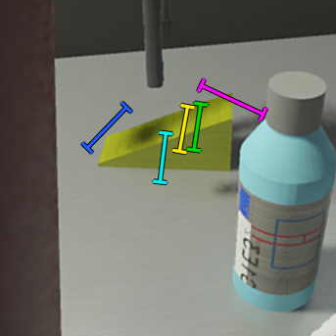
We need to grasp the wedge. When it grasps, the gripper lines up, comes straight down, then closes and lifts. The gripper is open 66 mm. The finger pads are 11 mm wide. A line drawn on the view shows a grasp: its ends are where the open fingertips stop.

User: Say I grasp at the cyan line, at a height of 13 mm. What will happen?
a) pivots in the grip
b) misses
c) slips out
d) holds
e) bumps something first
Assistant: e
